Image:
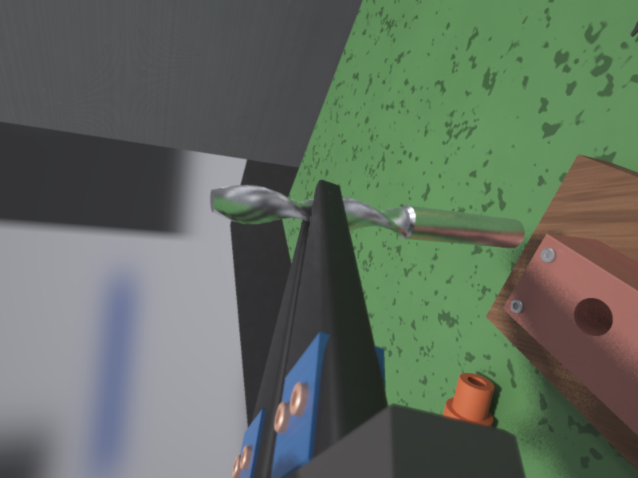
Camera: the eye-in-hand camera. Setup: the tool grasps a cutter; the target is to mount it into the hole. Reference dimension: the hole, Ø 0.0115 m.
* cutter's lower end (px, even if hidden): [514, 233]
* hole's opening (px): [592, 316]
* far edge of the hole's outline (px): [573, 313]
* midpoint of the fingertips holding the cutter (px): [322, 197]
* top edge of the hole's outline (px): [593, 297]
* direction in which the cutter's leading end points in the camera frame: [0.92, 0.07, 0.38]
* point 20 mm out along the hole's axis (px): [546, 316]
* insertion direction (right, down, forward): [0.92, 0.07, 0.38]
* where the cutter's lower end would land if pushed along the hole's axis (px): [532, 235]
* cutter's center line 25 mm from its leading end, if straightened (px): [457, 227]
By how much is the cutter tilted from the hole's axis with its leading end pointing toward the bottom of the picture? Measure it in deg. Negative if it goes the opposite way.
0
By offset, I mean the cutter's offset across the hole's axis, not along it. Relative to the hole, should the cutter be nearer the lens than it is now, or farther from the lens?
Nearer
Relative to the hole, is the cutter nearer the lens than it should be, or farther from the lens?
Farther
